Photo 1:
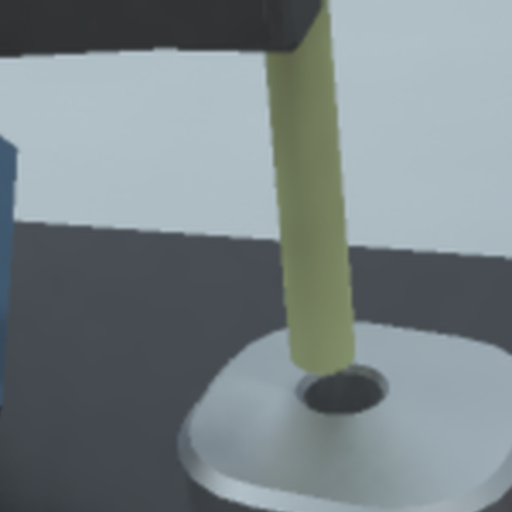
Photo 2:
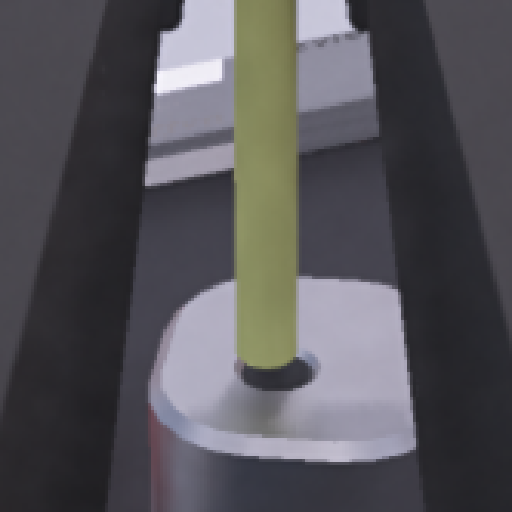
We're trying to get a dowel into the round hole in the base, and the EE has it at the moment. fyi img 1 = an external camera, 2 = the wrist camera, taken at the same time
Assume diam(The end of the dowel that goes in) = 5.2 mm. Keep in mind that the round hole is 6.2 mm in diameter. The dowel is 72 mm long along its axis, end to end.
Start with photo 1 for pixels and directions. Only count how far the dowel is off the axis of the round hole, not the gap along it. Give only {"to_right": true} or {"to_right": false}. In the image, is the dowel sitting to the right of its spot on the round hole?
{"to_right": false}
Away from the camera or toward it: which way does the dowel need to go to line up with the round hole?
toward
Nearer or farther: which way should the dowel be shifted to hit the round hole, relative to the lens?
Nearer
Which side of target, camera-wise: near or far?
Far.
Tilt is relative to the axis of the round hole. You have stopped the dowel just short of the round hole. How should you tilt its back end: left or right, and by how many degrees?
Left, 2°
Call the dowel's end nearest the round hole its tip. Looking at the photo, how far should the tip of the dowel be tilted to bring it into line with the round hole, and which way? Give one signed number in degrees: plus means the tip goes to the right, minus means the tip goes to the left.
2°
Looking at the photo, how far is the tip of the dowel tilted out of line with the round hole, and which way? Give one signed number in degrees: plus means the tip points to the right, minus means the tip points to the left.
-2°
